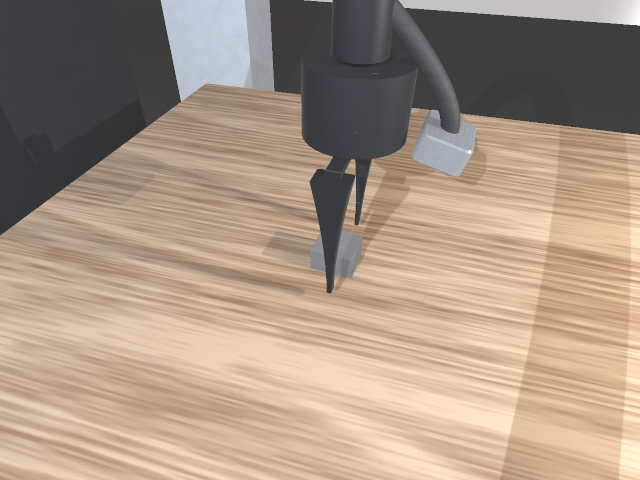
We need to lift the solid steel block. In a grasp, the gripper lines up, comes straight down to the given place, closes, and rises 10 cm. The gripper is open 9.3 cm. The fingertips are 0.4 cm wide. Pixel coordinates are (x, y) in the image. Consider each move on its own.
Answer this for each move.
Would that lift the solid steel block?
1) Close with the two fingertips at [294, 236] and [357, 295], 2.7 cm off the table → No.
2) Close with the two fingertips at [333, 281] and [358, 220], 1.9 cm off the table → Yes.
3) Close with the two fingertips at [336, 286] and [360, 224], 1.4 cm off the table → Yes.
